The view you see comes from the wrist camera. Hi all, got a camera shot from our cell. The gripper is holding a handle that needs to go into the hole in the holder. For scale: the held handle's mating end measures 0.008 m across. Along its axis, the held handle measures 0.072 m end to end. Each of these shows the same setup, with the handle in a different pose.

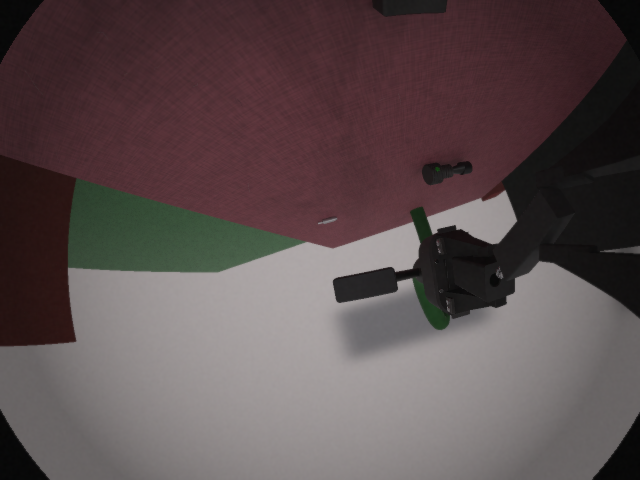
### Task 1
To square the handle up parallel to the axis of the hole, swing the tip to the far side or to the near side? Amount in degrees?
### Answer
near side, 16°
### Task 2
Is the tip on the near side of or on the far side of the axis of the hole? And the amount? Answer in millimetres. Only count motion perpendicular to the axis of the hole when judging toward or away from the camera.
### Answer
near side, 4.7 mm
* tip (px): [500, 273]
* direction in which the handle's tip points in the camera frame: [0.24, 0.54, 0.80]

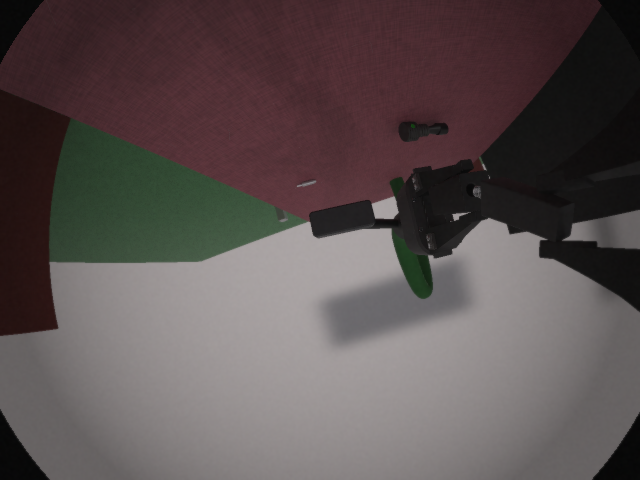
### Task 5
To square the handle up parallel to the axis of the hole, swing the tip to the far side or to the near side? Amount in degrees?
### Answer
far side, 2°
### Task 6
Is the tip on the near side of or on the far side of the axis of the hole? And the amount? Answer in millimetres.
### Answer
near side, 3.3 mm
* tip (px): [476, 191]
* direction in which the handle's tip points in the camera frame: [-0.01, -0.34, 0.94]

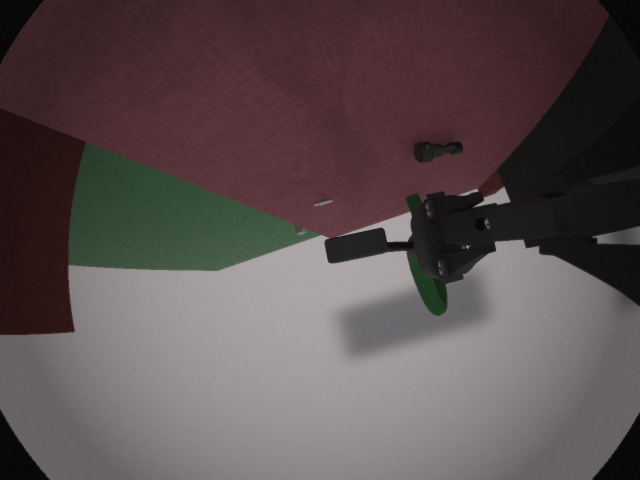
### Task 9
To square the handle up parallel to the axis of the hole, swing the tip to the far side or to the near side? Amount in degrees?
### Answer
0°
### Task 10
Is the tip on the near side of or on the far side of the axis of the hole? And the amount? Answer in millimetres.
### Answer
far side, 1.8 mm
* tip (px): [488, 223]
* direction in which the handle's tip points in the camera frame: [0.19, 0.00, 0.98]

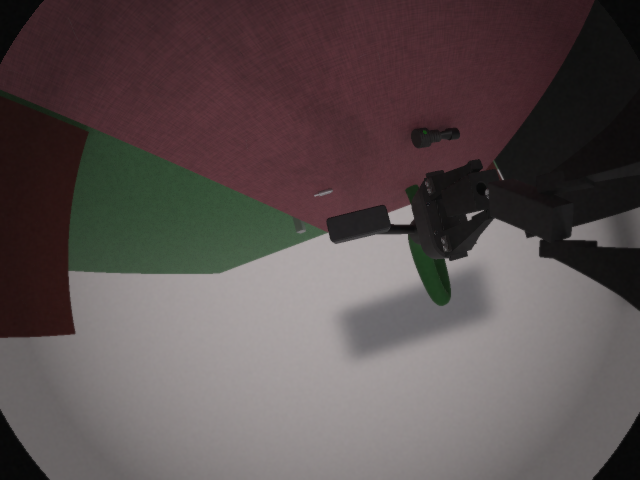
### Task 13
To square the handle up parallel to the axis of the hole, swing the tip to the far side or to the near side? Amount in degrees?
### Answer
near side, 7°
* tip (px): [489, 192]
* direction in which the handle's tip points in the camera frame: [0.18, -0.33, 0.93]

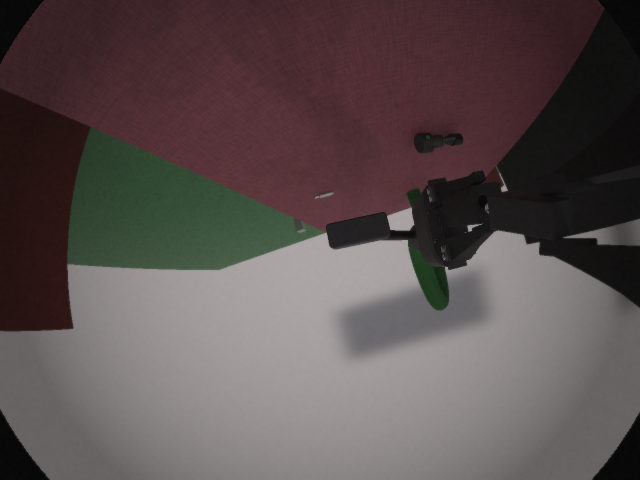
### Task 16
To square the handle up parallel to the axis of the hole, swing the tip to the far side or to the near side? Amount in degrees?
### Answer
near side, 2°
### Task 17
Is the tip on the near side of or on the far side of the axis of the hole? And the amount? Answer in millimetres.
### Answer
near side, 1.4 mm
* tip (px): [488, 208]
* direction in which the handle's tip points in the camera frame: [0.19, -0.17, 0.97]

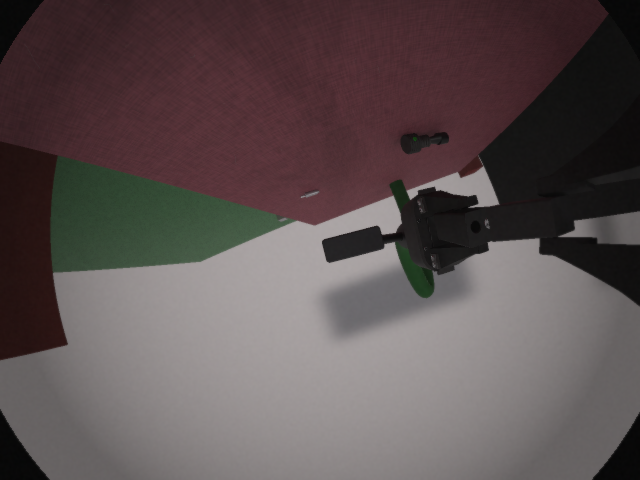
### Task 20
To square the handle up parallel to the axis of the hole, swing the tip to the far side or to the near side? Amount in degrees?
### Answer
near side, 6°
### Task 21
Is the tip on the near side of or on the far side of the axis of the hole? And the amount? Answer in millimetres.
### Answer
near side, 3.3 mm
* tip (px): [488, 223]
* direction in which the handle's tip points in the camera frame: [0.19, 0.00, 0.98]
